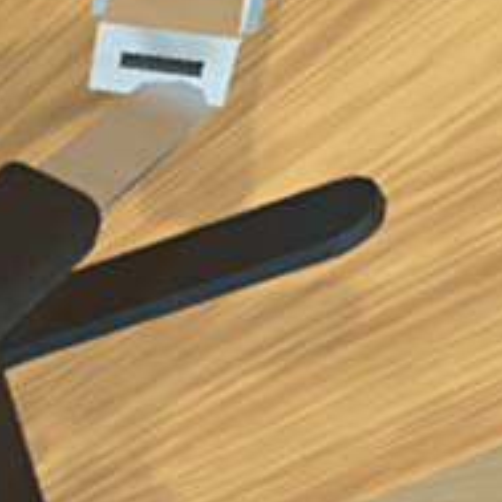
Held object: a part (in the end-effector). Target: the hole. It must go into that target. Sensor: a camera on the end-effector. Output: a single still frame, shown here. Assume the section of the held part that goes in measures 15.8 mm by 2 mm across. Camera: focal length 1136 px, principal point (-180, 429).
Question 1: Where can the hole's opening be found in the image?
(161, 64)

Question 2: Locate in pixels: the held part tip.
(192, 86)

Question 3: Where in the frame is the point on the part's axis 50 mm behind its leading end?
(71, 188)

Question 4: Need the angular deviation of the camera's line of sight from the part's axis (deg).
32°

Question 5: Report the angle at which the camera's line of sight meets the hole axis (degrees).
25°

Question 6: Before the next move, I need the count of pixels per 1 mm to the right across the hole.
4.8

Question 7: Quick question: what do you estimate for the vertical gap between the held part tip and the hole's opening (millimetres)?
6 mm

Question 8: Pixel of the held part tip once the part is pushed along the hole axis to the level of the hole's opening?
(194, 75)

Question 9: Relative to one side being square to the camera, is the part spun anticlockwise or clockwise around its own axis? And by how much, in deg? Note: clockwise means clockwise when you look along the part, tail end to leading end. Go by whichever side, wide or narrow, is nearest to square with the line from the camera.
Anticlockwise, 29°

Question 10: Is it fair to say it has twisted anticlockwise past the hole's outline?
No

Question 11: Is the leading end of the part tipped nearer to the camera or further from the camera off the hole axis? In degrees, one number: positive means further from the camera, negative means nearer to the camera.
-1

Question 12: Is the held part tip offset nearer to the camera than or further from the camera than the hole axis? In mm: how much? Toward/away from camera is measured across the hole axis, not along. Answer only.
Further, 1 mm

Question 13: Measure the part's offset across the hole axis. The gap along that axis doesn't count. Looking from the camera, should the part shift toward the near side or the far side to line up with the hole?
Near side

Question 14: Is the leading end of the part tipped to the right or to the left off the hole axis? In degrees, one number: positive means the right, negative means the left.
21
